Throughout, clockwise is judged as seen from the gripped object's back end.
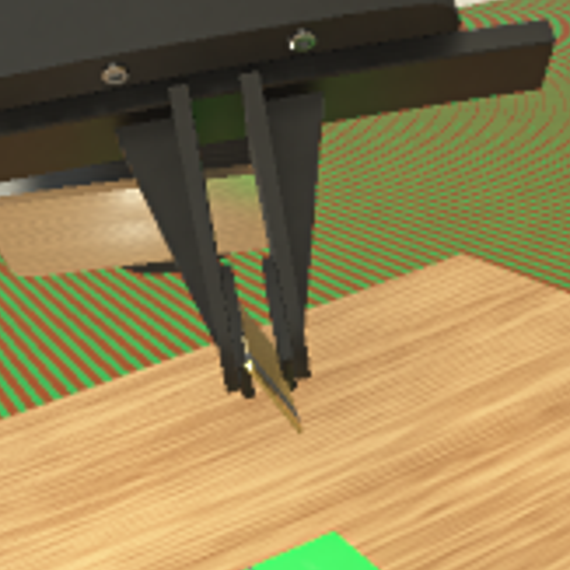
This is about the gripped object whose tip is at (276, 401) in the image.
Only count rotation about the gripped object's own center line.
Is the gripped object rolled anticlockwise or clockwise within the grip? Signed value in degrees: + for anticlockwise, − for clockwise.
-28
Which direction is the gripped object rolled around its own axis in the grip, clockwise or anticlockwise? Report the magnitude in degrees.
Clockwise, 28 deg
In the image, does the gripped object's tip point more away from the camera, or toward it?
Toward
